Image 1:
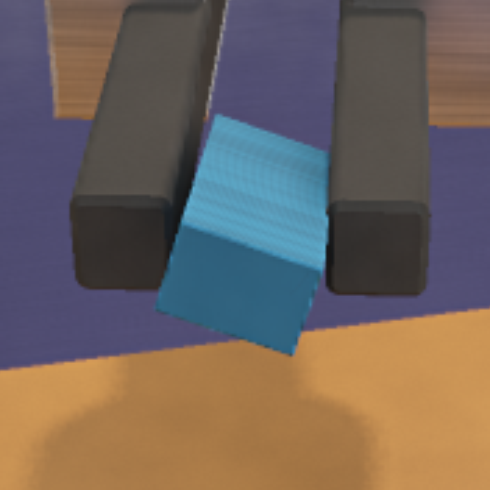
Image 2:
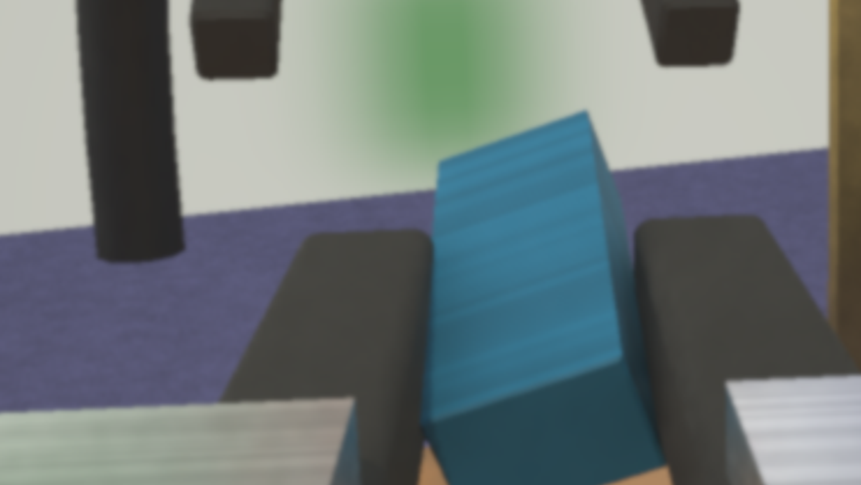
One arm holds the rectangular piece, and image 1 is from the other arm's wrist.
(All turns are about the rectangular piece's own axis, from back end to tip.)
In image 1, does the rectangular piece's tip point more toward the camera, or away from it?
toward
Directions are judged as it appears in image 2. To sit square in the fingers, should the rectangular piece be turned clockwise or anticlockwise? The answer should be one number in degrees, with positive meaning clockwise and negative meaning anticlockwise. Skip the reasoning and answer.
18
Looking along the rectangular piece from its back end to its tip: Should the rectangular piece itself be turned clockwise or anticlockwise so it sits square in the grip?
clockwise
